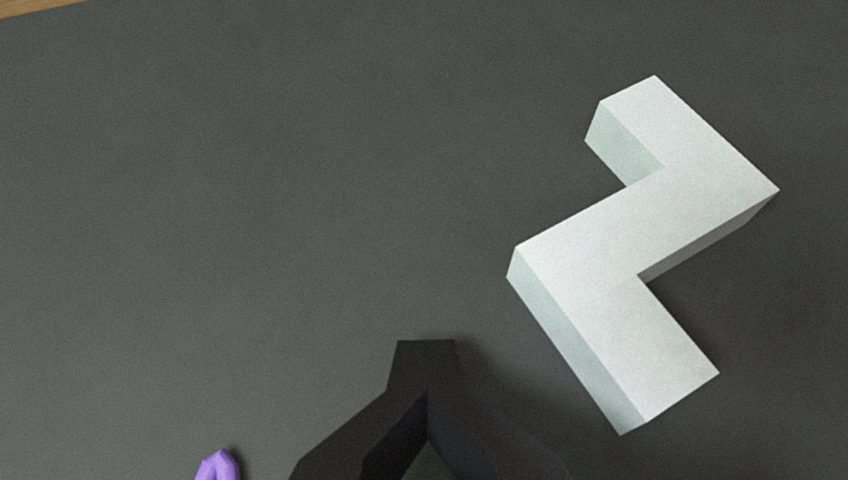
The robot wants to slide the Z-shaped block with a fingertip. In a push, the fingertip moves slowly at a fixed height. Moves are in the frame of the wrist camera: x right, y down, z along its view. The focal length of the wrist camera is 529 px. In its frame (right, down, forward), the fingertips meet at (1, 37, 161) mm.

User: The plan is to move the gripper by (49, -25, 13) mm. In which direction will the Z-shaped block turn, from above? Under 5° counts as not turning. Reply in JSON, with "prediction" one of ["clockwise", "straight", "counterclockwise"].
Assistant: {"prediction": "straight"}
